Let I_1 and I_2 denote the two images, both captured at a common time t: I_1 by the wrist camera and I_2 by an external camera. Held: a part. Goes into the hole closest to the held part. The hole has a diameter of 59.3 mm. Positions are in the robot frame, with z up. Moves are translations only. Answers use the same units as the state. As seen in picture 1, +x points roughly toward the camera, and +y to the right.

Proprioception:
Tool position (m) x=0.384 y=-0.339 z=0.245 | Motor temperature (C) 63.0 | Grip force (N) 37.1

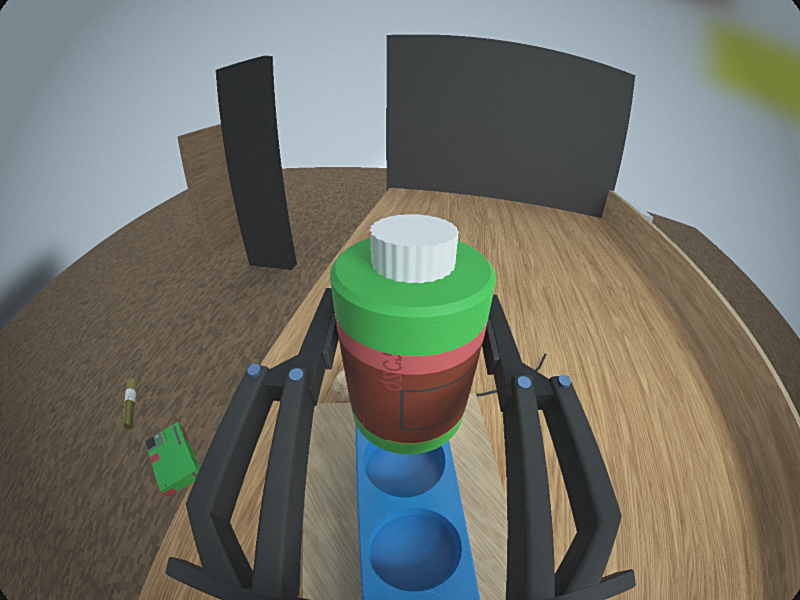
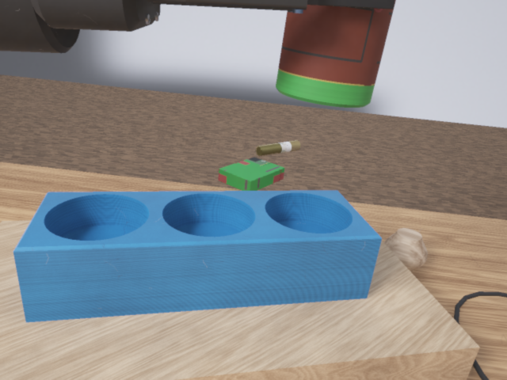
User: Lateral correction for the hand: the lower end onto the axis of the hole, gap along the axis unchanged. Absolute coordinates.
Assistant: x=0.381 y=-0.339 z=0.245
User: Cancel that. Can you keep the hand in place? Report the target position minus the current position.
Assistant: x=0.000 y=0.000 z=0.000
